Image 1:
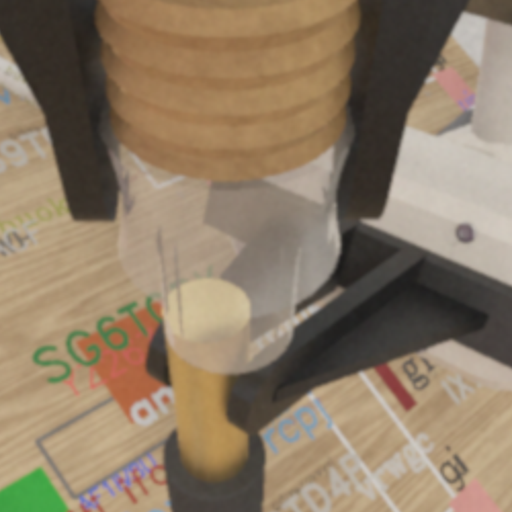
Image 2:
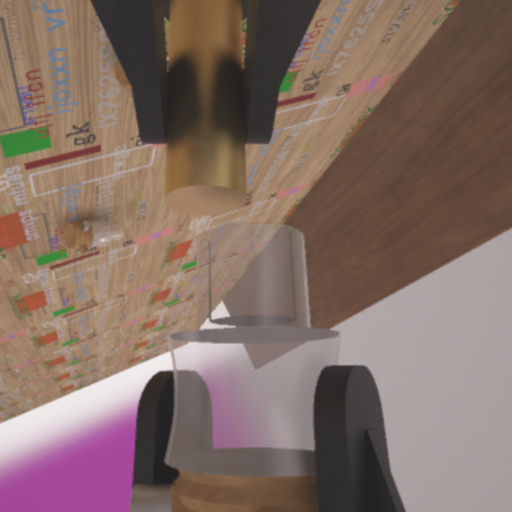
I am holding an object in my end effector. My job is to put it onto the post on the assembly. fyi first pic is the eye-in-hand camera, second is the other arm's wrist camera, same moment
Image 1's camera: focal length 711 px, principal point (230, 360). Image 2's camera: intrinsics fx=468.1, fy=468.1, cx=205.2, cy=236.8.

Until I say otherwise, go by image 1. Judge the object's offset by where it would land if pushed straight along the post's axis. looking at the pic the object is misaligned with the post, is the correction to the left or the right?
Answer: to the left

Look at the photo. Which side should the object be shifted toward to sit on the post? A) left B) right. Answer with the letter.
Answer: A

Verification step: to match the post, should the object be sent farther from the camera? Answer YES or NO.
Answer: YES

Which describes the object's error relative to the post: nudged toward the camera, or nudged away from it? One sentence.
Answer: It's nudged toward the camera.

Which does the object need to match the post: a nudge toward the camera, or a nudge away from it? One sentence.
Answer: It needs a nudge away from the camera.
